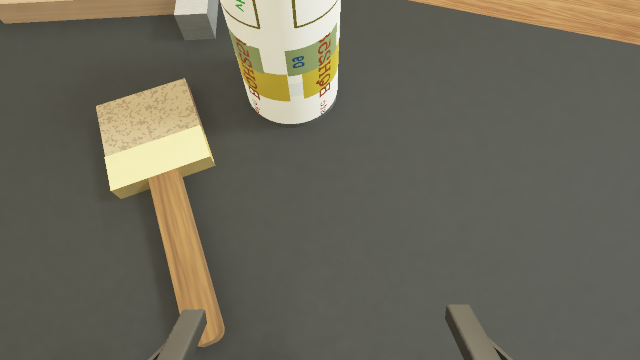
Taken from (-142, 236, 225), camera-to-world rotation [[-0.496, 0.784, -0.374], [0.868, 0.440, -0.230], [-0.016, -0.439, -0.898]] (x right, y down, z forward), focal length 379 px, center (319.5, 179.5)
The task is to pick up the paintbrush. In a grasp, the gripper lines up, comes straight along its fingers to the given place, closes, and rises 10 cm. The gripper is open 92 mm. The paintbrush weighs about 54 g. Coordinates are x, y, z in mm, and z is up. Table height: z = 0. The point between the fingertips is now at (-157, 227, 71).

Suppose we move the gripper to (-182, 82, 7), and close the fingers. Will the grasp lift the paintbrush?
Yes.

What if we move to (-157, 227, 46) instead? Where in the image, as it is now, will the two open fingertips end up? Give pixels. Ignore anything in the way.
(222, 322) and (429, 318)

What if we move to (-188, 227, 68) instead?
(253, 249) and (470, 245)
